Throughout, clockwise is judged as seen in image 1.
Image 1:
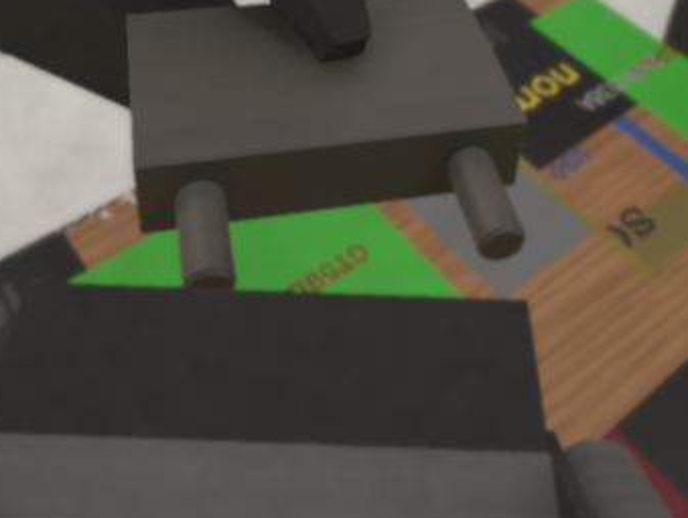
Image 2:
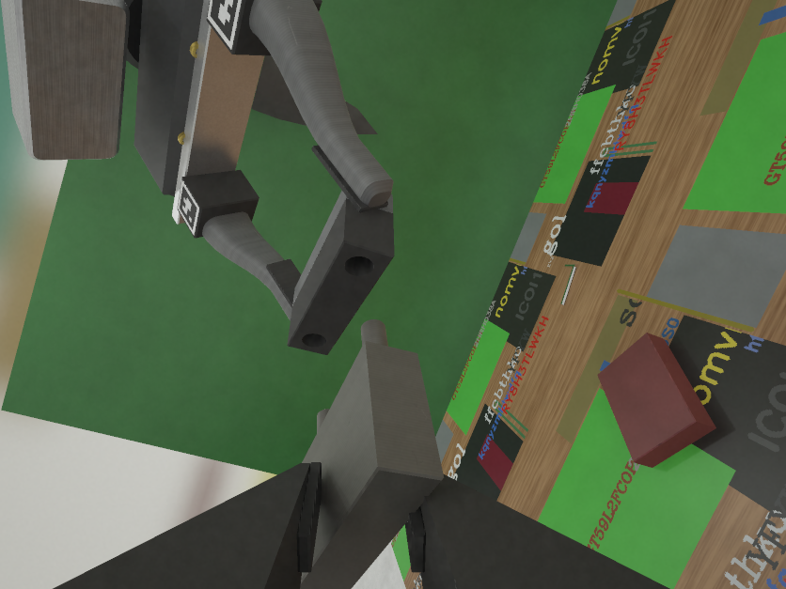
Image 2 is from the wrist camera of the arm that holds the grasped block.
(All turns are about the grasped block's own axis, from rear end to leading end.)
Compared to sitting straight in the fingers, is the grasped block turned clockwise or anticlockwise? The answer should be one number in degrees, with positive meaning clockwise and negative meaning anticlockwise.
-21.0
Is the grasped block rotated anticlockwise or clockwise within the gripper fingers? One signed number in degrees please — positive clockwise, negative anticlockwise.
-21.0
